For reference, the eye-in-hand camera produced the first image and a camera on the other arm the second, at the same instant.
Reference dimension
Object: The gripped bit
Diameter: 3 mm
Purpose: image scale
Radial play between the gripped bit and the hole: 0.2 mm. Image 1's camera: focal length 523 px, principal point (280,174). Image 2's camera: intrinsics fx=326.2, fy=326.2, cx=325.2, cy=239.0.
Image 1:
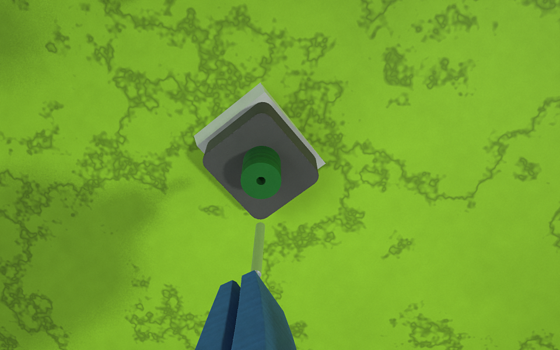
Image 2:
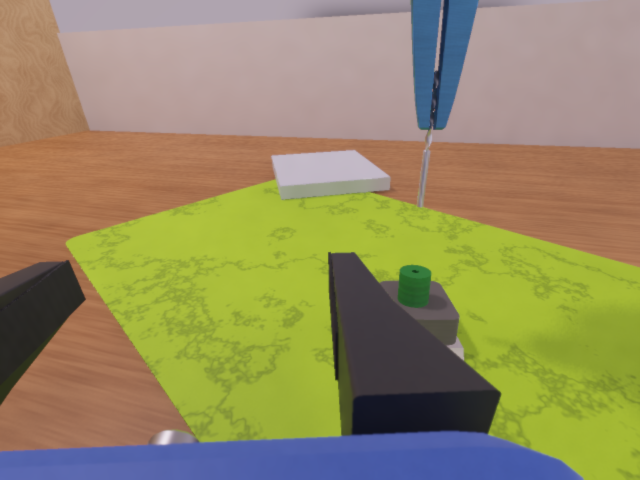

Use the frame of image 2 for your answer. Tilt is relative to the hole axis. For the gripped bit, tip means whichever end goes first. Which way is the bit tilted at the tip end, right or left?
Left

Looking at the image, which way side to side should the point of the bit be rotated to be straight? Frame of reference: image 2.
Right

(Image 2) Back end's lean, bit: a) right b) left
a

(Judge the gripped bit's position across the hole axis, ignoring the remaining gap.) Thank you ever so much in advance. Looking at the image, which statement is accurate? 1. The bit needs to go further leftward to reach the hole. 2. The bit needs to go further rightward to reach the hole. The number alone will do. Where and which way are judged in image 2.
2
